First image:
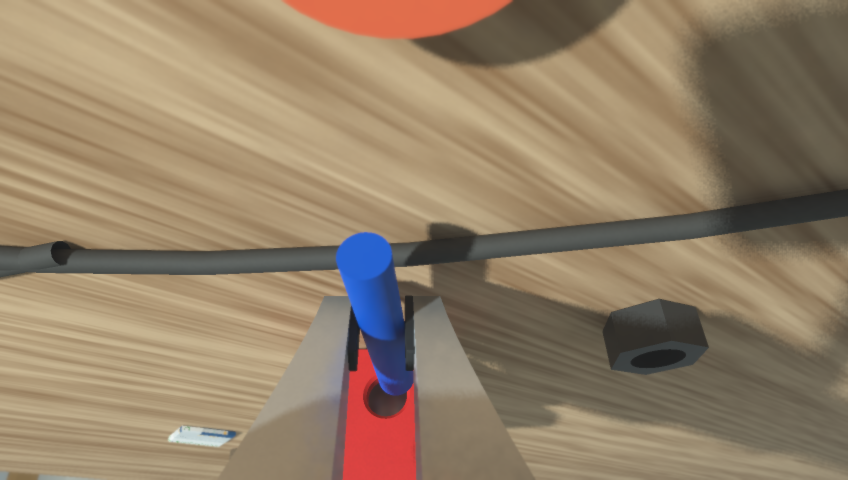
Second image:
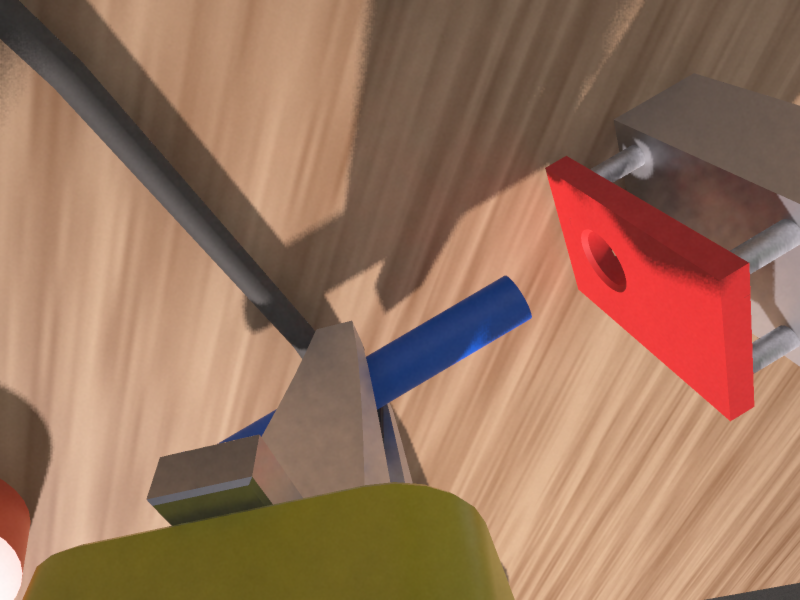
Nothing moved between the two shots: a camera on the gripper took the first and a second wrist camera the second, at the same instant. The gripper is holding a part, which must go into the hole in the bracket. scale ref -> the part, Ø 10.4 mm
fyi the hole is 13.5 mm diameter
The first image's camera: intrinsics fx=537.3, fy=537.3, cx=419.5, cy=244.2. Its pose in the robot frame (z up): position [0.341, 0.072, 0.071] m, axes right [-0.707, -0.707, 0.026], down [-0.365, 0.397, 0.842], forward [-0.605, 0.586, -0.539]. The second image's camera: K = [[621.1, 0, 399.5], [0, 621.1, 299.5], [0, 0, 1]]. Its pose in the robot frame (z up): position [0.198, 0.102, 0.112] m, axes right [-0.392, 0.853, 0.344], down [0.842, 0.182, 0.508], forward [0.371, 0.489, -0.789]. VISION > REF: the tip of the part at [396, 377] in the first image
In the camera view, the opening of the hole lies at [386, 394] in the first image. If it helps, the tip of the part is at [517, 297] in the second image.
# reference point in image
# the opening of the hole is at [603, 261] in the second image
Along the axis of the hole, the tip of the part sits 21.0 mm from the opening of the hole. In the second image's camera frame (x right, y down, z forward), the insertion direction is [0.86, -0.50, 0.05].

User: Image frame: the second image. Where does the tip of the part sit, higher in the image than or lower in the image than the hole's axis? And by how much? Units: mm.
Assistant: higher, 3 mm

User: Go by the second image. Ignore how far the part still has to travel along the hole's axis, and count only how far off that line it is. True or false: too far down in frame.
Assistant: False

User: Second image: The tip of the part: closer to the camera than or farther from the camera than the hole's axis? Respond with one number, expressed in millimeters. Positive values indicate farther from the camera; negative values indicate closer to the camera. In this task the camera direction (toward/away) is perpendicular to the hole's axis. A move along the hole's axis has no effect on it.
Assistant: -5

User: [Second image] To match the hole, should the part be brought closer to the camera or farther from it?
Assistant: Farther
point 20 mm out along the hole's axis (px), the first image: [379, 374]
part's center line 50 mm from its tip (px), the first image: [376, 301]
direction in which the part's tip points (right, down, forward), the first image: [0.05, 0.54, 0.84]
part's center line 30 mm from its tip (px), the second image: [391, 371]
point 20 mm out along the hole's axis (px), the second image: [523, 307]
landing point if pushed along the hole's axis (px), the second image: [603, 246]
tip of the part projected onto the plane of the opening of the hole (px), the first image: [402, 399]

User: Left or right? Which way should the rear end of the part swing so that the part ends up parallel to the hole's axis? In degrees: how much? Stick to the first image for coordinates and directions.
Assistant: 0 degrees

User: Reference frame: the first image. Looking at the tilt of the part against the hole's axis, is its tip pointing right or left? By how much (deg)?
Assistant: 0 degrees
